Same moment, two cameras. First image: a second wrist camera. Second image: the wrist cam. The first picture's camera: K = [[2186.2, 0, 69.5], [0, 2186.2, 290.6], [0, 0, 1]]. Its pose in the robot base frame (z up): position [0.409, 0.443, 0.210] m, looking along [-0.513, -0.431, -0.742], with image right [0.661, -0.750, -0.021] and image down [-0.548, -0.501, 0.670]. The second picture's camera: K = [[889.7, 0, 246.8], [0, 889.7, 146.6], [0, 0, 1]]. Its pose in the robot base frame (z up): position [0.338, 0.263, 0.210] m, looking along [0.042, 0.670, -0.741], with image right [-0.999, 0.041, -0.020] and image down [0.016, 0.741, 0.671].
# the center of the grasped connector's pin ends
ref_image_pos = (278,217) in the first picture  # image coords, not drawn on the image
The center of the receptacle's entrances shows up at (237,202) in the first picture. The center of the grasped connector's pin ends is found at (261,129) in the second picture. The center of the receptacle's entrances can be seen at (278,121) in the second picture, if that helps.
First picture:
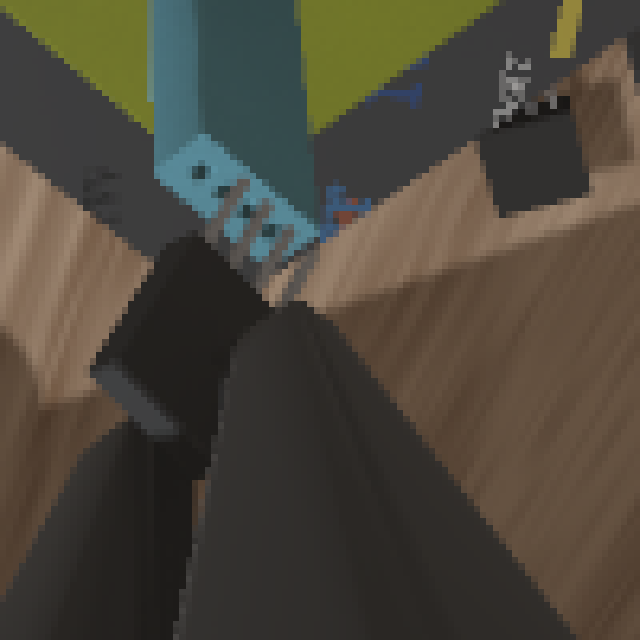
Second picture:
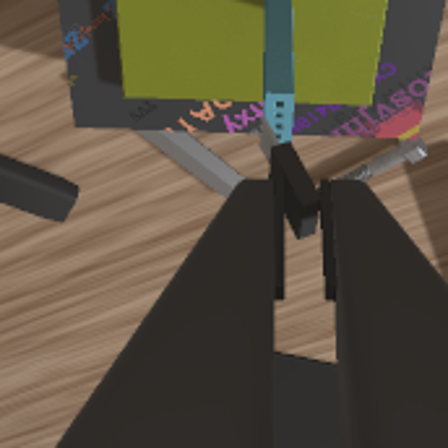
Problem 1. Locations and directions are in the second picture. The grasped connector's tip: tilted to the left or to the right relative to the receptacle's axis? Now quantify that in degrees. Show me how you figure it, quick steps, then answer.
Tip at (261,129)
20 mm back along its center line: (309,219)
If it were straight, that would be at (260,211)
The difference has a component of 49.7 px to the right
At about 6.11 px/mm, that's 49.7 / 6.11 = 8.1 mm
Its tail end leans asin(8.1 / 20) = 24° that way, so its tip points to the left
=> 24° left
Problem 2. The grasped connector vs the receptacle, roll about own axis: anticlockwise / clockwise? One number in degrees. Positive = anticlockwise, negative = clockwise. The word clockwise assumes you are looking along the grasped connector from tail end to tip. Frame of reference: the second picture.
2
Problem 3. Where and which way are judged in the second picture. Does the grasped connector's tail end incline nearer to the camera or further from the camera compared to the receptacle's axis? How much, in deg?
14° further
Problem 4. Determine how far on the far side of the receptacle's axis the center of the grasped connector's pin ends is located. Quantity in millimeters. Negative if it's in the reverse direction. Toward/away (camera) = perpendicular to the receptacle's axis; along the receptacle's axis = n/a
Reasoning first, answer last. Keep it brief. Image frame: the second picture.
The second picture: tip at (261,129), receptacle at (278,121)
The first picture: tip at (278,217), receptacle at (237,202)
Let g be the gap along the axis, d the offset away from the second picture's camera, and s the offset to the right in the second picture
s ≈ -3.1 mm
In the second picture it looks 1.5 mm out along the axis: 0.65 g + 0.76 d + 0.01 s = 1.5
In the first picture it looks 1.2 mm out along the axis: 0.64 g - 0.57 d + 0.51 s = 1.2
Solving: g = 3.5 mm, d = -1.0 mm
=> -1.0
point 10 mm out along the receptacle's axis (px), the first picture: (242,294)
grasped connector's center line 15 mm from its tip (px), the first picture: (189,368)
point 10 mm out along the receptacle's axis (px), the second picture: (278,158)
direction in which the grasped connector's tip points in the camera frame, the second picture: [-0.39, -0.76, 0.52]
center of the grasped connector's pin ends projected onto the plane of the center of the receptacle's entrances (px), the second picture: (261,117)
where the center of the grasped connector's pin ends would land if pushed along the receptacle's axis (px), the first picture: (276,186)
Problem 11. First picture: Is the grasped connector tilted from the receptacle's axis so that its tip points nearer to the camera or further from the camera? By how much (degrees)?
7° nearer
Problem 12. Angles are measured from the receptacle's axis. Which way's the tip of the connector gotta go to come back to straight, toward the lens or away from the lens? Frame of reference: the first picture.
Away
